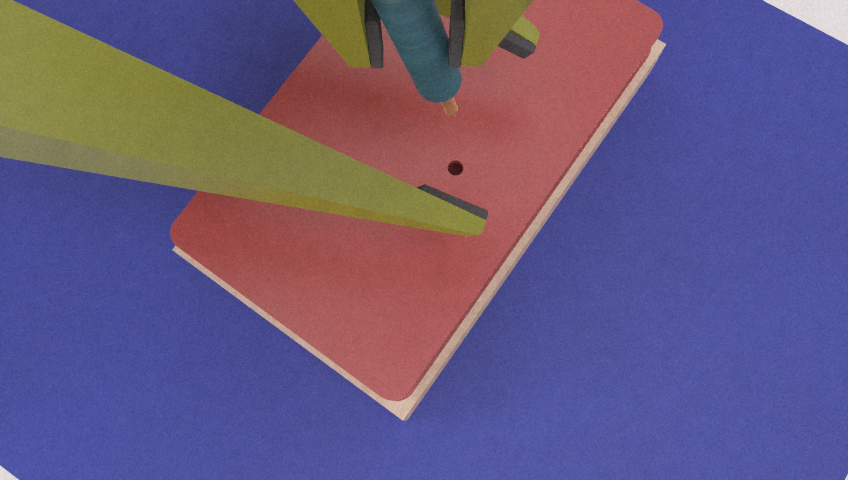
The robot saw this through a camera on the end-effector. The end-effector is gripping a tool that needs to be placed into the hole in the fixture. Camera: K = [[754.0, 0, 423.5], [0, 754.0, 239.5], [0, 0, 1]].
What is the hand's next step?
Swing the tool's tail end 9° right, pivoting on its tip. Move the tool 3 mm toward the camera. Then guide it straight in.

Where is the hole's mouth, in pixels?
[455, 167]

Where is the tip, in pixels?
[454, 117]

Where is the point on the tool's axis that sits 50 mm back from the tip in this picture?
[406, 6]

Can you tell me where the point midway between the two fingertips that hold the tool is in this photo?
[415, 57]

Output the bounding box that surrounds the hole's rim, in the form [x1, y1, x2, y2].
[447, 160, 463, 175]

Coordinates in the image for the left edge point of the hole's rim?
[447, 168]

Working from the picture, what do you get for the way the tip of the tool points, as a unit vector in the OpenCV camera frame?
[0.20, 0.21, 0.96]

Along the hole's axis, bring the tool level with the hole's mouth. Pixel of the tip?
[454, 155]
